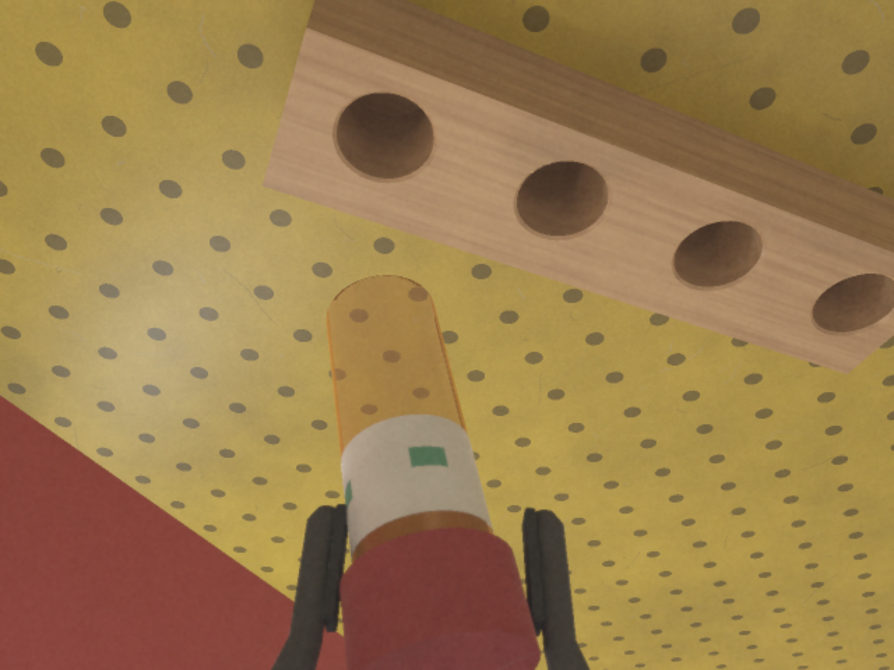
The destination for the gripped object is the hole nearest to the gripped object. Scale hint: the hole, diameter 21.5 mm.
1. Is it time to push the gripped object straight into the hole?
No. Swing the gripped object's back end 11° left and 3° away from the camera, pivoting on its tip. Shift the gripped object 2.8 mm left and 4.3 mm toward the camera. Then guide it straight in.
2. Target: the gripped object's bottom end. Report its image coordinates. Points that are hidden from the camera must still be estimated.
(380, 313)
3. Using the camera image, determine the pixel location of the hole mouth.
(385, 139)
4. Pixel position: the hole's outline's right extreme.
(433, 145)
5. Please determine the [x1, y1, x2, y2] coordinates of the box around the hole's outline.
[336, 94, 434, 180]
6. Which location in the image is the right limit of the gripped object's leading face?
(428, 312)
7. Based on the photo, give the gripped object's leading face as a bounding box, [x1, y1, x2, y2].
[331, 276, 428, 347]
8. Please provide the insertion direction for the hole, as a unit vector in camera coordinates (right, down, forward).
[0.01, -0.72, 0.69]
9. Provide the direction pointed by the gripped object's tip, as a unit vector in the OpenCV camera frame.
[-0.18, -0.70, 0.69]
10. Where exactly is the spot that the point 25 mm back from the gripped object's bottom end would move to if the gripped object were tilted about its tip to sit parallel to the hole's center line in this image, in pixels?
(369, 425)
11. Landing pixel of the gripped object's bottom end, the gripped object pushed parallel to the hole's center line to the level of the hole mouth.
(396, 157)
